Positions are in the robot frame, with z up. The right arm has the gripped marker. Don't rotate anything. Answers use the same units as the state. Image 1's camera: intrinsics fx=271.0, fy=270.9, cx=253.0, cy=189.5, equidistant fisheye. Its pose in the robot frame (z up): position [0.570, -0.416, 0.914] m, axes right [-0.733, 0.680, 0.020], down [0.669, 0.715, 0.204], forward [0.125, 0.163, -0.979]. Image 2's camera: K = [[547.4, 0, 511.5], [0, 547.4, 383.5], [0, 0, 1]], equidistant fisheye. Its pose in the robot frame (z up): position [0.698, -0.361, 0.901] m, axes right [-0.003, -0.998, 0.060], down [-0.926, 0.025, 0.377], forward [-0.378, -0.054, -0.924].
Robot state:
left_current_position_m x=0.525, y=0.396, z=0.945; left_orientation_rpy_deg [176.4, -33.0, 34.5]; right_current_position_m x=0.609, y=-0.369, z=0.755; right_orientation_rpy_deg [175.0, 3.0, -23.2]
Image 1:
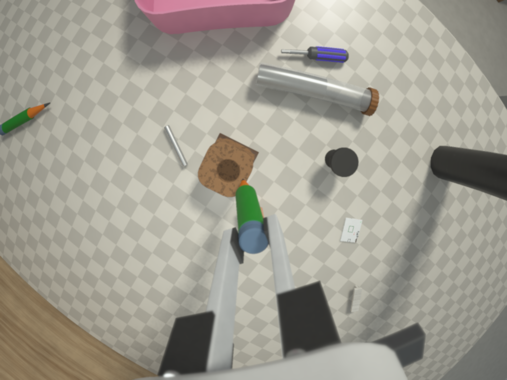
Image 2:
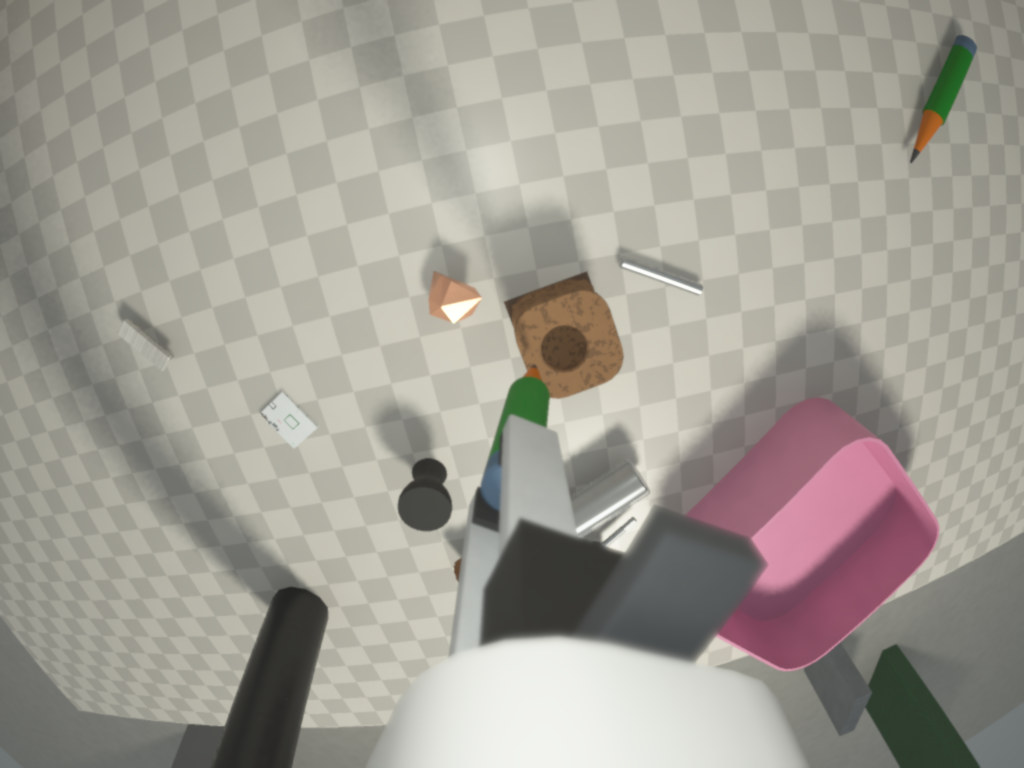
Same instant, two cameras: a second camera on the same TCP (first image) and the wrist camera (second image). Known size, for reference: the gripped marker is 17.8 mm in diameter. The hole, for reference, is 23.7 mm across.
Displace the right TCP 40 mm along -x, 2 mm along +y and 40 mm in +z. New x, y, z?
x=0.569, y=-0.367, z=0.795

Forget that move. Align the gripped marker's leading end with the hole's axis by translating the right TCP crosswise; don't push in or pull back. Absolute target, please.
x=0.616, y=-0.385, z=0.755
